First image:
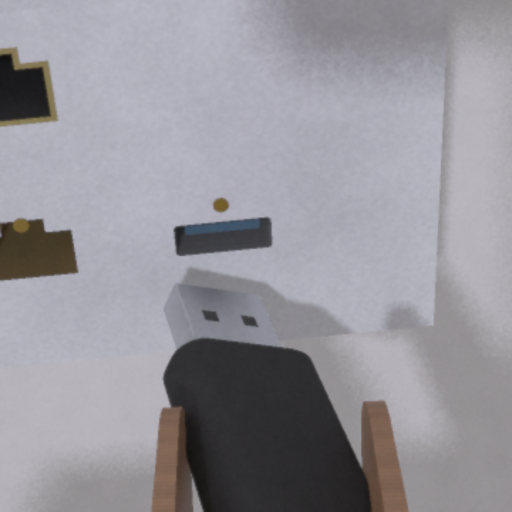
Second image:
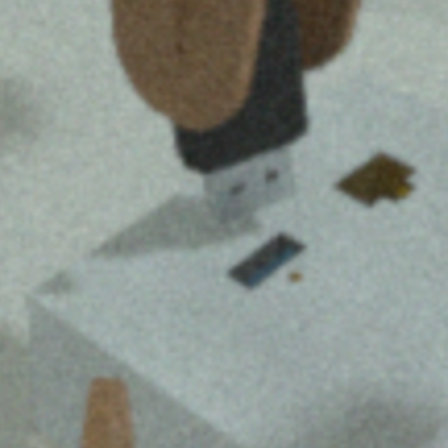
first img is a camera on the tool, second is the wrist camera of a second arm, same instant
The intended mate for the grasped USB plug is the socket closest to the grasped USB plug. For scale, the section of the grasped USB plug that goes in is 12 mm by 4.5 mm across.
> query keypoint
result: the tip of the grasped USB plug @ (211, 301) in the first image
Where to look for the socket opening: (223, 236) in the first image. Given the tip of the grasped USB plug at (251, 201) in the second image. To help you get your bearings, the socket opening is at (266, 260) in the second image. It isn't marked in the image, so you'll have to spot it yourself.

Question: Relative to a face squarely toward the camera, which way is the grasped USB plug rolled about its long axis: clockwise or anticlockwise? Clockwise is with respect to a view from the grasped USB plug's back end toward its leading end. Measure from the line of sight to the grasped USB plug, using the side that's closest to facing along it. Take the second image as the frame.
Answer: Anticlockwise

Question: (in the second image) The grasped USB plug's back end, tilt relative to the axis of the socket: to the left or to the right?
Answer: Left

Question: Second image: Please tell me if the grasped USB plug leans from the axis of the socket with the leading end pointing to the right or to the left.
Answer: Right

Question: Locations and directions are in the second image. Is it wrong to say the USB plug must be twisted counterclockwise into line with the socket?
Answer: No

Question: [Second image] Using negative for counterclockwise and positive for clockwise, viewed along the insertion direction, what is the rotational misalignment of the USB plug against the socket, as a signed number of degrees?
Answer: +26°

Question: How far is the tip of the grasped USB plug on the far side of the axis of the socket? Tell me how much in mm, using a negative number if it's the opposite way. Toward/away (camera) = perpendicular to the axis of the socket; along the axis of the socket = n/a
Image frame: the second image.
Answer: +5.1

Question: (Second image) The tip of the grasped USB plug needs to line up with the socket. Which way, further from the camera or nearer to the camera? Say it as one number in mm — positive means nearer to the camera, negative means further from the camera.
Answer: +5.1

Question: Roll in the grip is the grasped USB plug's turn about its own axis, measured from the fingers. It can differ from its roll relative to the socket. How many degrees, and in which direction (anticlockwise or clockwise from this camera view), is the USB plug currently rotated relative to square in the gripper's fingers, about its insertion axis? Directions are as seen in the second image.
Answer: 26°, clockwise

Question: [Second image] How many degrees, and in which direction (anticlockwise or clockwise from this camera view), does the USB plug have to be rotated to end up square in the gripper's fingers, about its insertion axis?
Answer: 26°, anticlockwise

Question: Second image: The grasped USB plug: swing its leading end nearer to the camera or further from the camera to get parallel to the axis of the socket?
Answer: Nearer

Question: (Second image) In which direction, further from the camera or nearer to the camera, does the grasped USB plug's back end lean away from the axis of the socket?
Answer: Nearer
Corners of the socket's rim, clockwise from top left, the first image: (173, 226), (271, 216), (272, 246), (176, 256)
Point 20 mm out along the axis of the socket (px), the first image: (239, 348)
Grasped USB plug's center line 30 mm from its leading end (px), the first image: (284, 490)
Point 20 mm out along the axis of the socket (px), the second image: (270, 145)
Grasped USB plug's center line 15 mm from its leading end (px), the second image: (240, 123)
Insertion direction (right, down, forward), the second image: [0.01, 0.87, 0.50]
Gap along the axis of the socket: 6.3 mm
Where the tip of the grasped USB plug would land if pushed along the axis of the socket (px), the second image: (250, 235)
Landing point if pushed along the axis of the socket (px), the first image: (207, 268)

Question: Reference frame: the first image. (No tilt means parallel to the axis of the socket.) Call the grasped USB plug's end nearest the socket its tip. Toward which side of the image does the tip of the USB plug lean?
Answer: Left

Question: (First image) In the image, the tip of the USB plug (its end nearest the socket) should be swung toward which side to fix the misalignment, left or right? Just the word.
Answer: right
